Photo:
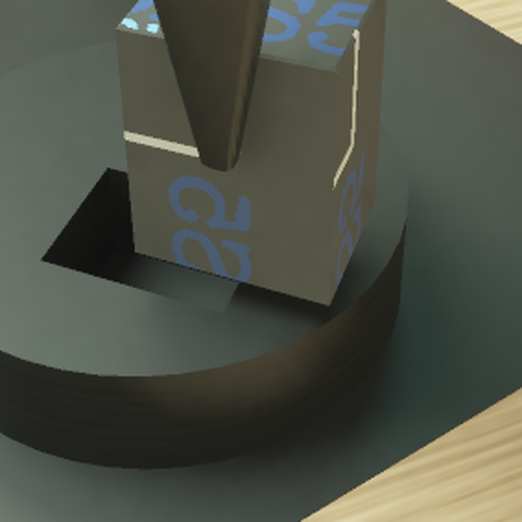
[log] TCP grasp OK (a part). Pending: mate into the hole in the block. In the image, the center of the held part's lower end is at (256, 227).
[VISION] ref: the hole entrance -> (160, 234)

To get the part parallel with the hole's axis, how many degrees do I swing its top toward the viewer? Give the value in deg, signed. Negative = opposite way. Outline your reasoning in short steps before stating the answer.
Leading end at (256, 227)
30 mm back along its center line: (255, 96)
If it were straight, that would be at (255, 96)
The difference has a component of 0.0 px toward the viewer
At about 3.47 px/mm, that's 0.0 / 3.47 = 0.0 mm
Its top leans asin(0.0 / 30) = 0° that way
Answer: 0
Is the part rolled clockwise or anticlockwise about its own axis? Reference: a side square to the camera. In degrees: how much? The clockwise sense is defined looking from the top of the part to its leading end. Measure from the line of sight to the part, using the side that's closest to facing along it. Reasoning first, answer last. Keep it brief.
Across its leading end, its midline runs from (169, 205) to (350, 251)
Square to the camera, that would run from (161, 227) to (354, 228)
So it's rolled about 20° clockwise
Answer: 20° clockwise
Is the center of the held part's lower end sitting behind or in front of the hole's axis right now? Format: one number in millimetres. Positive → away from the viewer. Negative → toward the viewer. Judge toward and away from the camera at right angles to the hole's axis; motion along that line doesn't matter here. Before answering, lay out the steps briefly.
Leading end at (256, 227), hole at (160, 234)
Gap along the axis ≈ 6.4 mm
Pushed straight in, it lands at (257, 253)
Its miss has a component of 21.8 px toward the viewer
Scale that way ≈ 3.64 px/mm
Offset = 21.8 / 3.64 = 6.0 mm
Answer: -6.0
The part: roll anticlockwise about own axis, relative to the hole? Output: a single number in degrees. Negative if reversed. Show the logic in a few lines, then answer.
Across its leading end, its midline runs from (169, 205) to (350, 251)
Matched to the hole, that would run from (169, 205) to (350, 251)
So it's rolled about 0°
Answer: 0
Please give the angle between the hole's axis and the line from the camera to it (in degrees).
48
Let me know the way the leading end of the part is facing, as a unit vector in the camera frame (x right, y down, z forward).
[0.07, 0.83, 0.55]
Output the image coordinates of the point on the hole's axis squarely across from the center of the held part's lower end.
(158, 209)
